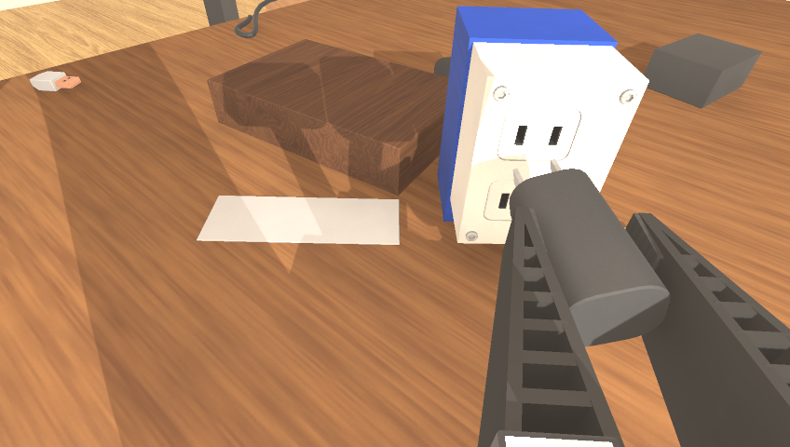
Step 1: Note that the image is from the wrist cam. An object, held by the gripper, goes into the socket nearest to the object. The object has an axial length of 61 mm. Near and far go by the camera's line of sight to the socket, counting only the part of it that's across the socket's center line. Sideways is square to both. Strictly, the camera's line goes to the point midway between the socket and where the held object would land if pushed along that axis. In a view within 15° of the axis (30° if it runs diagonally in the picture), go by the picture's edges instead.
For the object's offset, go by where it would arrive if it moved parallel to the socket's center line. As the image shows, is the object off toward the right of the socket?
No
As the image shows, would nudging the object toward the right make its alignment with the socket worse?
No
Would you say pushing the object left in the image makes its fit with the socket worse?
Yes
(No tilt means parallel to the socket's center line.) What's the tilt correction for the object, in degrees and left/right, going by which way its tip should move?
2.9° right
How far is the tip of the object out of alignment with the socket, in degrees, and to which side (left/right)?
2.9 degrees, left
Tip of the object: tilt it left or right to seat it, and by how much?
Right by 2.9°
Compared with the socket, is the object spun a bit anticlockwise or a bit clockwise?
anticlockwise
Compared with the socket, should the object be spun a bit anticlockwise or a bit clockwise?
clockwise
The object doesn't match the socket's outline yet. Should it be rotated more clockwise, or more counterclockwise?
It should be rotated more clockwise.
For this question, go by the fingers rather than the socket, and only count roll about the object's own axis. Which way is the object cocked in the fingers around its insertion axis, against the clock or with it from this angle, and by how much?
Against the clock, 16.3°
